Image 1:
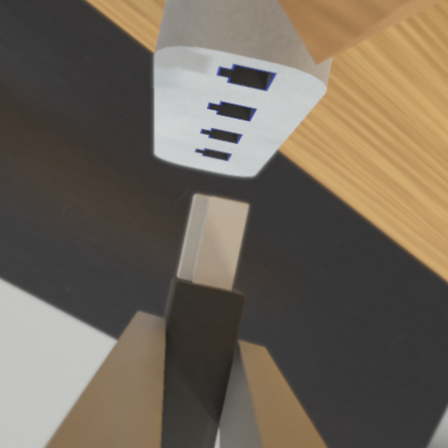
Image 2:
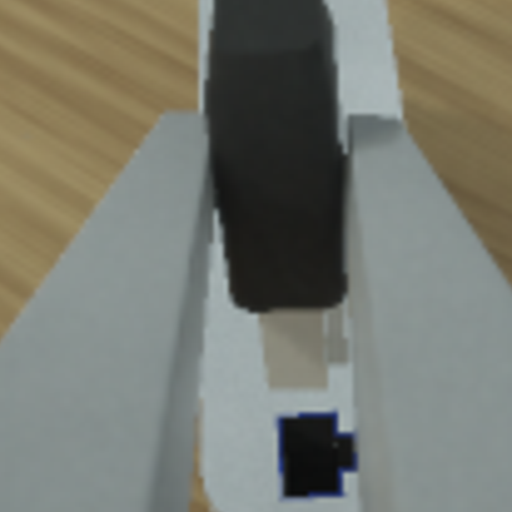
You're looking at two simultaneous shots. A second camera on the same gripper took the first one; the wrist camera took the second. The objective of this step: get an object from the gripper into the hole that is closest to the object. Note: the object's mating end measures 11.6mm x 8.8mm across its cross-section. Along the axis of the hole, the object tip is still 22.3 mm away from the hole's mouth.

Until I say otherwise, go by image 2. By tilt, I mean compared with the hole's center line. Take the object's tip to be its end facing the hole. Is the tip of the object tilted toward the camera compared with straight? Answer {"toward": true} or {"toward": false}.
{"toward": true}

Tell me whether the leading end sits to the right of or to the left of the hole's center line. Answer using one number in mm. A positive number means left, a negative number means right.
0.0
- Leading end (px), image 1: x=226, y=200
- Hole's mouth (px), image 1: x=250, y=78
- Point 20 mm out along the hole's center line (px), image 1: x=228, y=187
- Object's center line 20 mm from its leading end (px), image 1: x=202, y=312
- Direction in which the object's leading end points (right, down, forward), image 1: [0.20, -0.98, 0.02]
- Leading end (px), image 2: x=298, y=352
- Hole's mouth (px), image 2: x=309, y=455
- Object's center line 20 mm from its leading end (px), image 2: x=286, y=225
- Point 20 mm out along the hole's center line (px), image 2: x=300, y=363
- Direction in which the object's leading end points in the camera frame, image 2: [0.06, 0.85, 0.52]
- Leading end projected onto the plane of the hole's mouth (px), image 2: x=309, y=455
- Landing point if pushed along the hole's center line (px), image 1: x=250, y=77

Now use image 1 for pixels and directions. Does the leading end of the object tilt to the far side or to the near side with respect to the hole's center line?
Near side

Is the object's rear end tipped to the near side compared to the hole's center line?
No
